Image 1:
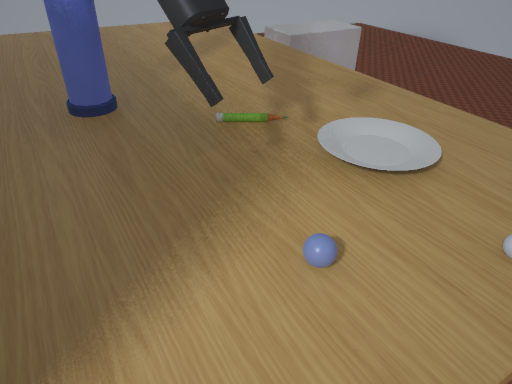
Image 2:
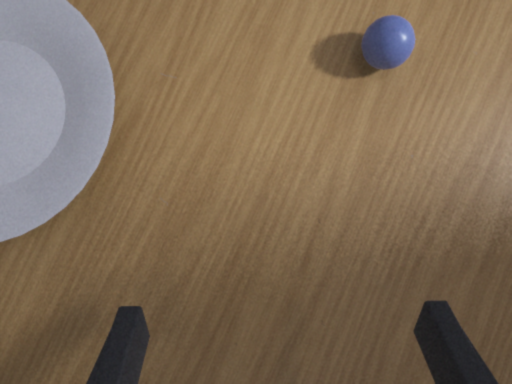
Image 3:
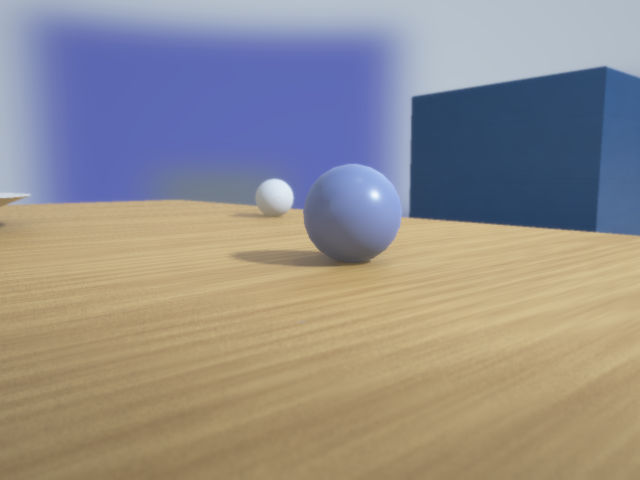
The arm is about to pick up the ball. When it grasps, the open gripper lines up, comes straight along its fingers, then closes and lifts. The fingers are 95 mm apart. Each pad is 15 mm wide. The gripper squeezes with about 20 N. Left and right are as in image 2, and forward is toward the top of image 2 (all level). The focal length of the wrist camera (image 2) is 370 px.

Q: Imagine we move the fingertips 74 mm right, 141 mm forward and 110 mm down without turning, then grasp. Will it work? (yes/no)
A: no

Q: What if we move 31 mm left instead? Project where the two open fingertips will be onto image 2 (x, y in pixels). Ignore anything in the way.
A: (58, 321) and (331, 316)

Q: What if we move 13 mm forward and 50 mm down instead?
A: (176, 268) and (371, 265)

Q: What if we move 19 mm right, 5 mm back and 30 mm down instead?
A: (211, 315) and (431, 311)

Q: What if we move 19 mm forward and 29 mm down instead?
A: (167, 258) and (386, 255)

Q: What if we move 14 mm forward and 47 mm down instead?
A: (175, 266) and (373, 263)
